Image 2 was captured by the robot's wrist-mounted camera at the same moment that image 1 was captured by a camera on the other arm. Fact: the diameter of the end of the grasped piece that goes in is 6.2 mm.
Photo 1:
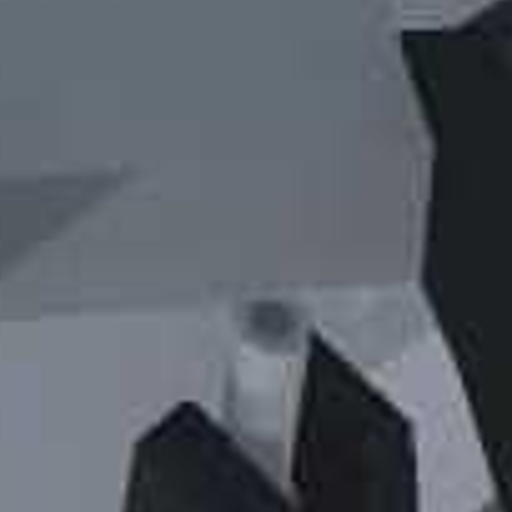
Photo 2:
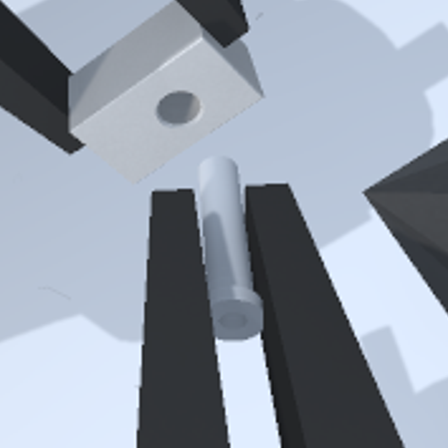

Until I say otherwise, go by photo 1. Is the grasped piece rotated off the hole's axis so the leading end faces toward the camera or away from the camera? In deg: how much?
Away, 4.1°

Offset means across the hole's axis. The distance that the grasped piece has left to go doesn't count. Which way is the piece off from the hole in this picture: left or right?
right

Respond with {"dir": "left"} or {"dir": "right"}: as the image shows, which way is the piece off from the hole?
{"dir": "right"}

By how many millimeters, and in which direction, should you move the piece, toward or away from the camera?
1.0 mm toward the camera

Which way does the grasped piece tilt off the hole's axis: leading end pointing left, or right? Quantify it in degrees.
Right, 4.1°

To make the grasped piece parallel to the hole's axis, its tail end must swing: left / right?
Right
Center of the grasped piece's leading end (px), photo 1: x=272, y=319
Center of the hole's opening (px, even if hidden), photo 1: x=214, y=184
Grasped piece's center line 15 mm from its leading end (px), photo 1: x=258, y=431
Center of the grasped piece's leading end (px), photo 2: x=218, y=170
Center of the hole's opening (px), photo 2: x=179, y=110
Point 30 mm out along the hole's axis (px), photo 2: x=206, y=245
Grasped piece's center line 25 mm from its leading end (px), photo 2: x=232, y=311
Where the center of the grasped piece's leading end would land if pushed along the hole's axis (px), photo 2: x=200, y=96
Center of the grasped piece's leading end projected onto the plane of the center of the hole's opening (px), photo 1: x=275, y=178

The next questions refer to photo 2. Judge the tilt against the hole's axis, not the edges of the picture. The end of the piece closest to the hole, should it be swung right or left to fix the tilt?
It should be swung left.

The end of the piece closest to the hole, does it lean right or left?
It leans right.
